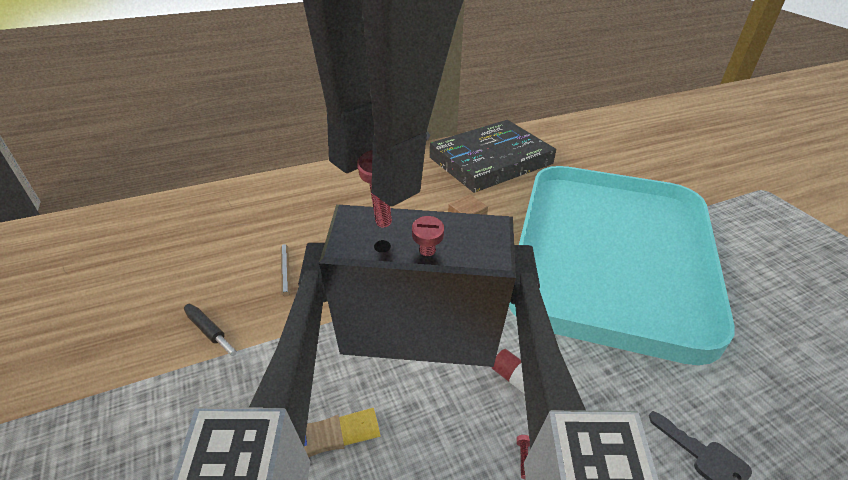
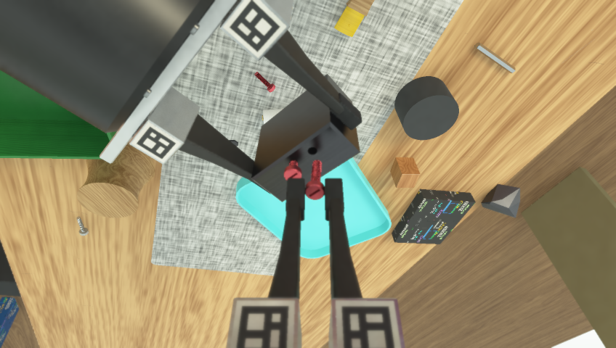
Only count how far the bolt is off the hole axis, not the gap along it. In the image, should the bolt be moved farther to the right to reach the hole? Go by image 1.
No

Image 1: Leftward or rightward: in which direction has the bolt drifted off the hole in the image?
Rightward

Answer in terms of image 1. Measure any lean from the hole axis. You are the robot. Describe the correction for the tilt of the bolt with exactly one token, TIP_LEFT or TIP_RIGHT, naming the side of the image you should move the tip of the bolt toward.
TIP_LEFT

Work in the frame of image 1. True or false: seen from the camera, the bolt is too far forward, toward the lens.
False

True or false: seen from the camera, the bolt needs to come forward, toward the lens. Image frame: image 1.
True

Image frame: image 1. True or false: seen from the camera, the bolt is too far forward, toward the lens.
False

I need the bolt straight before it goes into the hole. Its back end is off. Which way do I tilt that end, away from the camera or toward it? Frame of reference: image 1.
Away from the camera.

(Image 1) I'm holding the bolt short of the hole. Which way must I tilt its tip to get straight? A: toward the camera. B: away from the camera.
A

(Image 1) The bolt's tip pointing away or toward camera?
away
